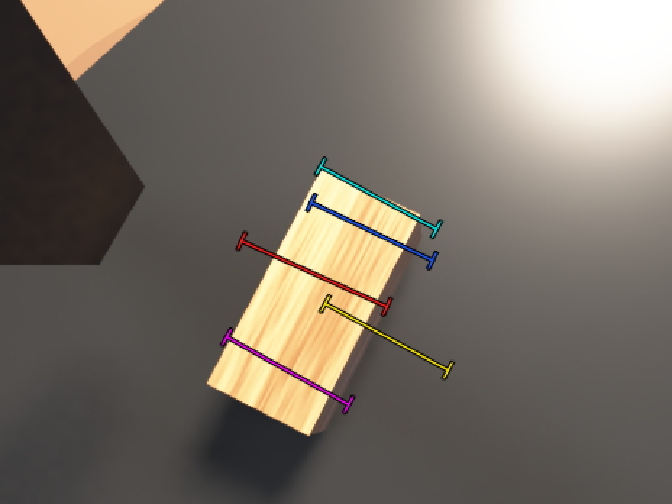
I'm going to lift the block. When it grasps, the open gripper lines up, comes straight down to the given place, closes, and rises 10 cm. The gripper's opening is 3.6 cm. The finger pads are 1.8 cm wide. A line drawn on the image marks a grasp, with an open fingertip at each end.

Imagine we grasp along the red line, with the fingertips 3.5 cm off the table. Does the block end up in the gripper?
No
